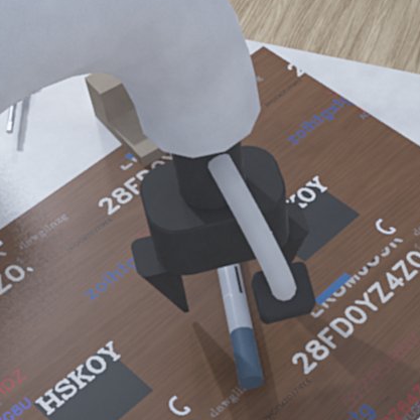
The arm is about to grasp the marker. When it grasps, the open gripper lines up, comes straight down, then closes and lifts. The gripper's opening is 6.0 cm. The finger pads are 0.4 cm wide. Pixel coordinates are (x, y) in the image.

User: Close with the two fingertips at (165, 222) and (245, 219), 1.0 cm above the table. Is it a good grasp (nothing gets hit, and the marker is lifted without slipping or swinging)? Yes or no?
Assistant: No
